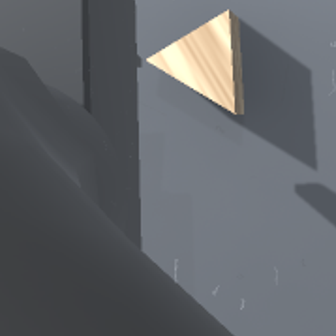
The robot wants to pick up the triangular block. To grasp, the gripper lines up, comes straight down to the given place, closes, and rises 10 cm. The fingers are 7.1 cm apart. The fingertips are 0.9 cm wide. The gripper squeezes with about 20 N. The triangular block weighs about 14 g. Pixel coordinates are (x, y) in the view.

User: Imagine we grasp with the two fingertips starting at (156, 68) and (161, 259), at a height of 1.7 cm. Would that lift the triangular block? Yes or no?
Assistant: No
